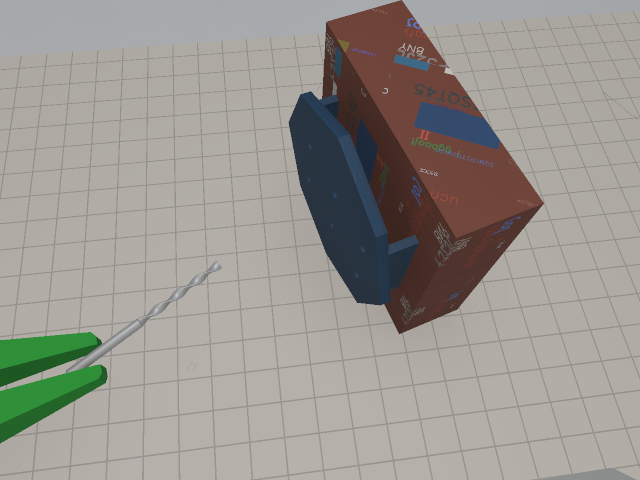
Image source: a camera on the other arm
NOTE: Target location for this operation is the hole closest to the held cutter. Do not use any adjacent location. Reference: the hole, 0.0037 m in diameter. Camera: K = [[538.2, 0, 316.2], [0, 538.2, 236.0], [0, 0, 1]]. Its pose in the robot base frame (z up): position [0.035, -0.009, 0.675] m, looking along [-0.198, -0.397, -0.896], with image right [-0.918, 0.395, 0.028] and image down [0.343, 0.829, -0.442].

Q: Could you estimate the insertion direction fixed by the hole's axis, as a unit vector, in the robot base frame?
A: [-1.00, 0.00, 0.00]

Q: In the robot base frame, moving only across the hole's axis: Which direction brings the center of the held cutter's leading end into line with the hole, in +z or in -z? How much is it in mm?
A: -z, 2.8 mm

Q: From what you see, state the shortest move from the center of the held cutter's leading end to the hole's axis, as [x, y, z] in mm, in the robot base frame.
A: [0.0, -0.6, -2.8]

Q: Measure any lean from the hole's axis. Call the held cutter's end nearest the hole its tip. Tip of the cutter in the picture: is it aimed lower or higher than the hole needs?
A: higher

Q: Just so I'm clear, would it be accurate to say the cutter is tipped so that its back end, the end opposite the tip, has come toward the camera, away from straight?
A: Yes

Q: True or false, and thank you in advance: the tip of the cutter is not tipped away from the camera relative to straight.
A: False
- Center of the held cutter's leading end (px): (219,264)
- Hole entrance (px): (331,224)
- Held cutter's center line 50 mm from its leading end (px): (95,355)
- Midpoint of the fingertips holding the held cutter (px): (101,356)
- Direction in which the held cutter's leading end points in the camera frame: [0.75, -0.58, 0.32]
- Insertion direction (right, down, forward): [0.92, -0.34, 0.20]

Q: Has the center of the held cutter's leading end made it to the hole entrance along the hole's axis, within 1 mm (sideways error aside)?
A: No
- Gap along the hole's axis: 44.1 mm
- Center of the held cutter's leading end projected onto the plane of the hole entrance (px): (332,222)
